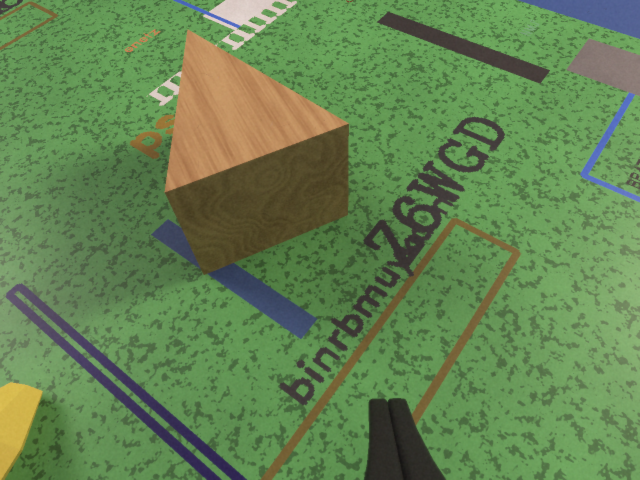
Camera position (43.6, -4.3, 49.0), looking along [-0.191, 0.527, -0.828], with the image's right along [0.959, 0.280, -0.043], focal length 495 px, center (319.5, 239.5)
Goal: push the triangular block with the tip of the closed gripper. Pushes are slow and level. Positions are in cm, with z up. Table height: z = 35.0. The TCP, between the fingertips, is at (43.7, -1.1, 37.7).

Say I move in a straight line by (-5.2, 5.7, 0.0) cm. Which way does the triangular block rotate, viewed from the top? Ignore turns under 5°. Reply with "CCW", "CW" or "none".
none
